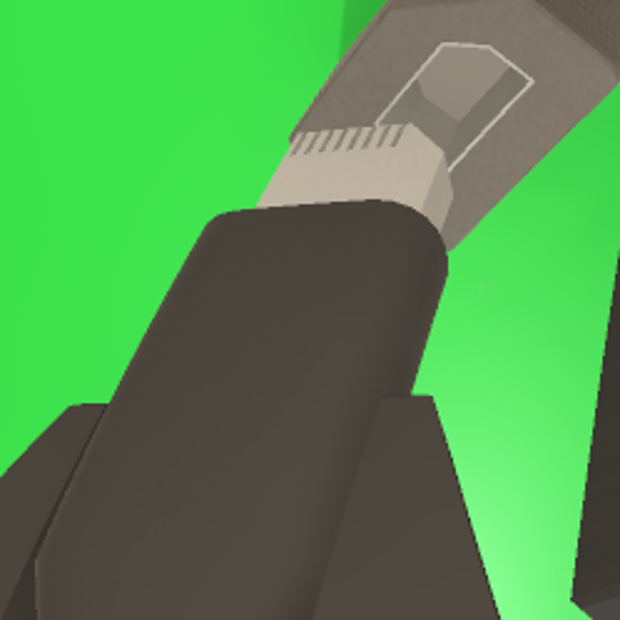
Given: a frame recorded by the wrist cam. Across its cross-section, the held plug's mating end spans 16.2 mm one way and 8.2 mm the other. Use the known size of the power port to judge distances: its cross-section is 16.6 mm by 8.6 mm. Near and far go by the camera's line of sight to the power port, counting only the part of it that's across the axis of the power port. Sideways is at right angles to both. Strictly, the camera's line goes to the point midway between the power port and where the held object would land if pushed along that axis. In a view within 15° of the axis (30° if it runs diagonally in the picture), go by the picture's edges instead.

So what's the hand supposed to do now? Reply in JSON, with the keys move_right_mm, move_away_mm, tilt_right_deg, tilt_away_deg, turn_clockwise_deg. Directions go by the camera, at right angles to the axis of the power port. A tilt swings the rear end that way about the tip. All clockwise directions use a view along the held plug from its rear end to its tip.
{"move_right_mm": 4.7, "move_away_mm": -4.2, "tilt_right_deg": -1, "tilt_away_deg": -2, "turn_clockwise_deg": -44}
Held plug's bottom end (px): (364, 163)
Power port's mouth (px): (444, 110)
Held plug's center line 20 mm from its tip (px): (299, 303)
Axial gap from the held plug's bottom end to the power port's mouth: 8 mm
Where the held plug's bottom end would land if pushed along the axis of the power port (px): (386, 122)
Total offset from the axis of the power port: 6 mm
